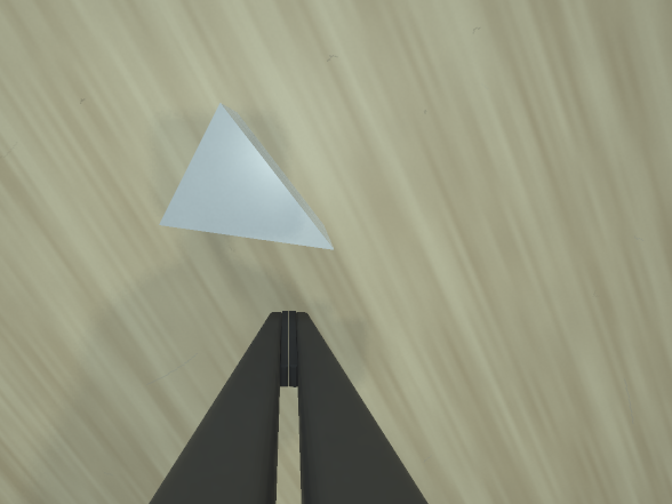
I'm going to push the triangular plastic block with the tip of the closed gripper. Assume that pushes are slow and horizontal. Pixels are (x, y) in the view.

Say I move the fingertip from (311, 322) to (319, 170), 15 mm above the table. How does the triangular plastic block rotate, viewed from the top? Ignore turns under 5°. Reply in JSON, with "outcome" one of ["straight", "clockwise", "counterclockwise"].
{"outcome": "counterclockwise"}
